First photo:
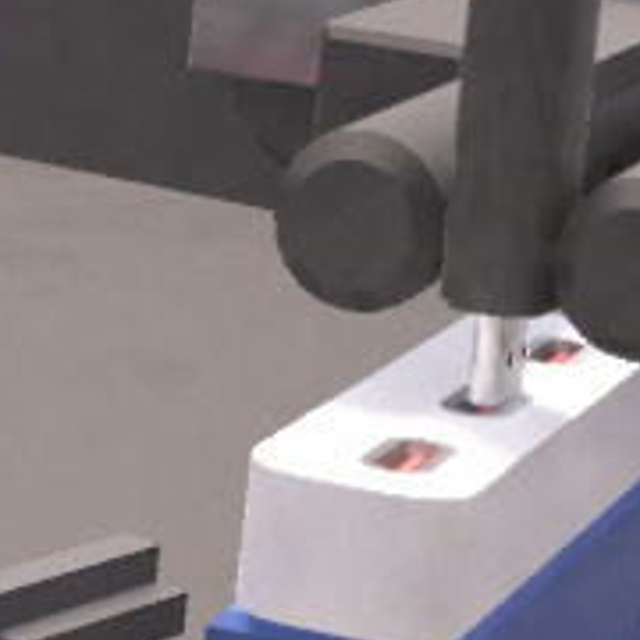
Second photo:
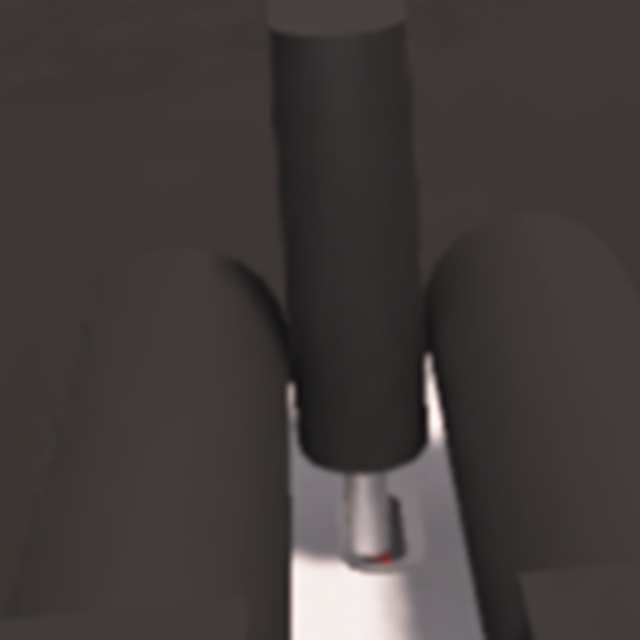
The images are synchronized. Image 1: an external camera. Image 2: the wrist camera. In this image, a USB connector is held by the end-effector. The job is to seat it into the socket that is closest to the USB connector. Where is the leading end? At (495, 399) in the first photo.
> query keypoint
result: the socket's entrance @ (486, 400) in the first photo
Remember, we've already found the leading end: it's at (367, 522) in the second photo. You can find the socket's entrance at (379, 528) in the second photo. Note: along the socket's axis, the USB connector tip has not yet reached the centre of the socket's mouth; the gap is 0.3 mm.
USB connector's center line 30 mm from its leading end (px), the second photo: (339, 63)
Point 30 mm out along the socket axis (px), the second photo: (333, 64)
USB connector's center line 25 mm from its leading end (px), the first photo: (529, 57)
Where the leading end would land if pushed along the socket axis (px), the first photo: (494, 403)

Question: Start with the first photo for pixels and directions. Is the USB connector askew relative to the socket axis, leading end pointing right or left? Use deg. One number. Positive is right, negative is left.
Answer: 1

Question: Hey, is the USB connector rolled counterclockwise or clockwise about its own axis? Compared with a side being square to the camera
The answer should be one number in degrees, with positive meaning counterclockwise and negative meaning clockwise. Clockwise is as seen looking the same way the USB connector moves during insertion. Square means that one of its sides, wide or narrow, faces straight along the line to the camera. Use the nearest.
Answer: -15
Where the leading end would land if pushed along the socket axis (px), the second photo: (368, 526)

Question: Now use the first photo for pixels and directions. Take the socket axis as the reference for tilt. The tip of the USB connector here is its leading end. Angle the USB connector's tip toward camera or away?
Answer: away

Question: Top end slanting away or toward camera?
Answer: away
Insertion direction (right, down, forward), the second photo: [0.11, 0.95, 0.28]
